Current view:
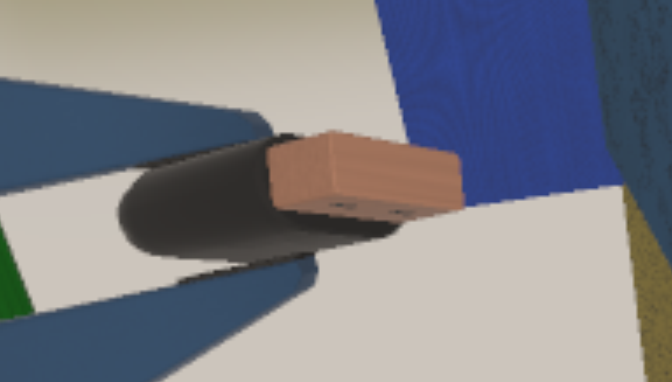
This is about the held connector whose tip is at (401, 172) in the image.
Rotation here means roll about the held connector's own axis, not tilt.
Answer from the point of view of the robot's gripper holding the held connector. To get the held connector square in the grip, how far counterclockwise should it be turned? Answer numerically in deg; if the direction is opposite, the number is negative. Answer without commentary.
-14.7
